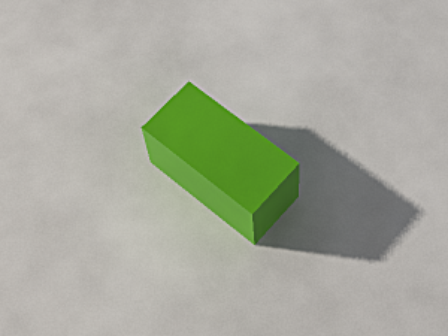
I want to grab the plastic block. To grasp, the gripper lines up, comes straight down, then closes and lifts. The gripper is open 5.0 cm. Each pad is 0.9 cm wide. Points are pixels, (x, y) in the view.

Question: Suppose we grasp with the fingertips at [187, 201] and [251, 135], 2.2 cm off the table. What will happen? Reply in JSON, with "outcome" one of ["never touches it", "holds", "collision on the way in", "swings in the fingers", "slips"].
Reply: {"outcome": "holds"}
